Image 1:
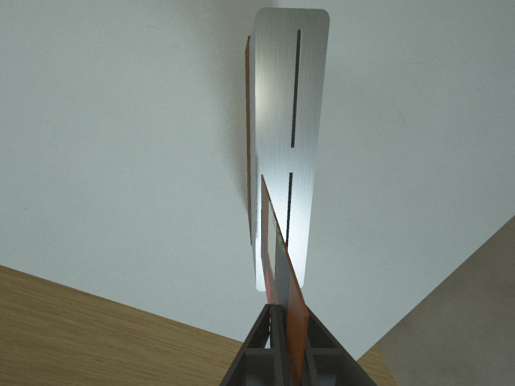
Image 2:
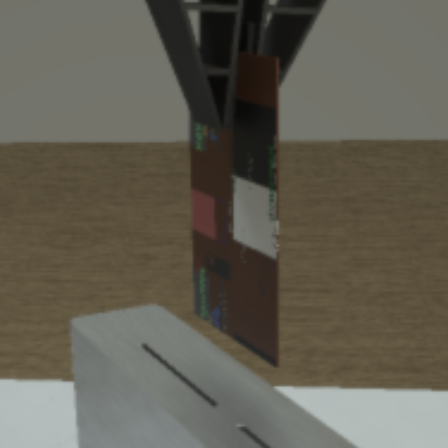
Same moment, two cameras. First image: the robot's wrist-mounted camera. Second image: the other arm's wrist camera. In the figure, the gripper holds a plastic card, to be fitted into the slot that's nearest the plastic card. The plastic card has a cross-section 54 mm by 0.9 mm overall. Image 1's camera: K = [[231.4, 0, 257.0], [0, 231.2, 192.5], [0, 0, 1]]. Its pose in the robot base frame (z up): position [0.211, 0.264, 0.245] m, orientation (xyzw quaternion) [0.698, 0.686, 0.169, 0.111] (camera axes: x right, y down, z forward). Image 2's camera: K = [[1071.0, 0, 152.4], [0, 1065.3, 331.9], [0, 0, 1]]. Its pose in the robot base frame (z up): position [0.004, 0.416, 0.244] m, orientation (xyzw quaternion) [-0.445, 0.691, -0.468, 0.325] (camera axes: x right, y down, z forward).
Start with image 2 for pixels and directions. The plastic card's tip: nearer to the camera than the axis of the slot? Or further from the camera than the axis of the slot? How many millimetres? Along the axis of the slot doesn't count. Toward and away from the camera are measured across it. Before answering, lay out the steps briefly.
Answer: Image 2: leading end at (233, 339), slot at (176, 372)
Image 1: leading end at (261, 218), slot at (288, 214)
Let g be the gap along the axis, d the offset away from image 2's camera, and s the offset to the right in image 2
s ≈ 17.6 mm
In image 2 it looks 9.7 mm out along the axis: 0.92 g + 0.39 d - 0.01 s = 9.7
In image 1 it looks -15.3 mm across the axis (right is positive): -0.76 d - 0.65 s = -15.3
Solving: g = 8.6 mm, d = 5.1 mm
Answer: 5.1 mm further
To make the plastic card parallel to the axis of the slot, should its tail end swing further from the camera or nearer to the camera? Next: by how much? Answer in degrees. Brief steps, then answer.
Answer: If it were straight, the plastic card would be seen about 69° from end-on
It's seen about 70° from end-on
Its tail end leans 70 - 69 = 1° further from the camera, so its leading end points nearer to the camera
Answer: 1 degree nearer
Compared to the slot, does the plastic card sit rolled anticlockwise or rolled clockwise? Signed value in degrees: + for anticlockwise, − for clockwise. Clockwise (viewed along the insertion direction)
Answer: 0
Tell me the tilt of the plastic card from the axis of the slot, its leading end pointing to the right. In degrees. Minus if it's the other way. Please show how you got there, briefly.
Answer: Leading end at (233, 339)
50 mm back along its center line: (231, 178)
If it were straight, that would be at (232, 178)
The difference has a component of 1.1 px to the left
At about 3.47 px/mm, that's 1.1 / 3.47 = 0.3 mm
Its tail end leans asin(0.3 / 50) = 0° that way
Answer: 0
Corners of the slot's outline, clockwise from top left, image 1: (289, 173), (292, 173), (287, 249), (285, 250)
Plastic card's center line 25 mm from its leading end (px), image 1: (266, 243)
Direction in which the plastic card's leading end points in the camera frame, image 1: [-0.09, -0.40, 0.91]
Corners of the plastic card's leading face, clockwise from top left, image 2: (196, 315), (198, 315), (276, 366), (273, 366)
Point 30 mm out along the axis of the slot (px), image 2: (173, 278)
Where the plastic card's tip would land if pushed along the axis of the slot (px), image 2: (233, 365)
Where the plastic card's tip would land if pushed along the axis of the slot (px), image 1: (260, 211)
